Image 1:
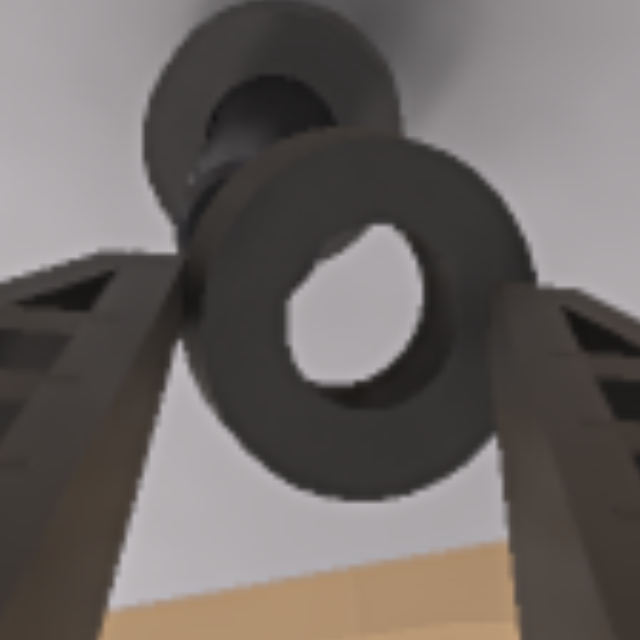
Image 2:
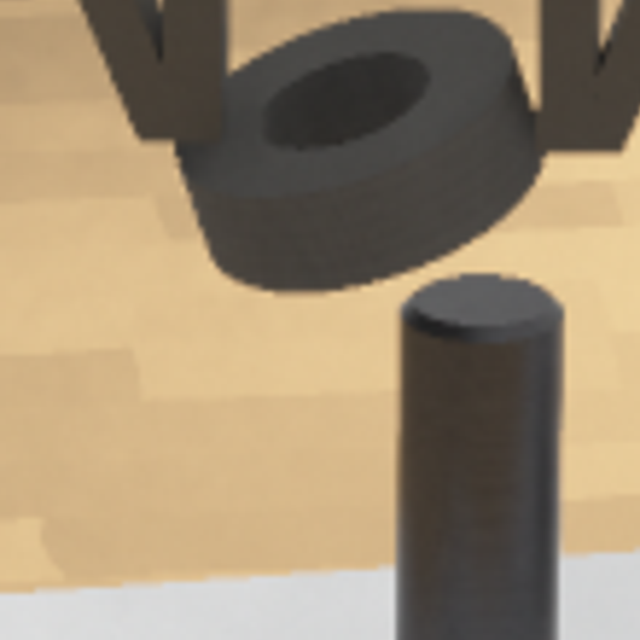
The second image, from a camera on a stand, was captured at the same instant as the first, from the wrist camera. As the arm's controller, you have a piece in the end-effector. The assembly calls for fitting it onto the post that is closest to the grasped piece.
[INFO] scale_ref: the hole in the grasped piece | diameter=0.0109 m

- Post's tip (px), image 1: [248, 236]
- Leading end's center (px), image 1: [341, 296]
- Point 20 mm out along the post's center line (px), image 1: [222, 336]
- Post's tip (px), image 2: [482, 299]
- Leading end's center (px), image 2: [377, 200]
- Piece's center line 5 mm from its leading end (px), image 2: [353, 130]
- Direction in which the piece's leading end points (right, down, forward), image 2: [0.35, 0.80, 0.49]
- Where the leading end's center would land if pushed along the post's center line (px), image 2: [376, 285]
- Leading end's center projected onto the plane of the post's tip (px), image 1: [343, 270]
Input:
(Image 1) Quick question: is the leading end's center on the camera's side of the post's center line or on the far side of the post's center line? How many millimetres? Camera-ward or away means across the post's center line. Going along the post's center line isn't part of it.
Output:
Far side, 1 mm
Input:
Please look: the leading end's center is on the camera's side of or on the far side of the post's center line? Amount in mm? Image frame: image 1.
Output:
Far side, 1 mm
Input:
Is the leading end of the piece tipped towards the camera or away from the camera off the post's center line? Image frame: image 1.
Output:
Away
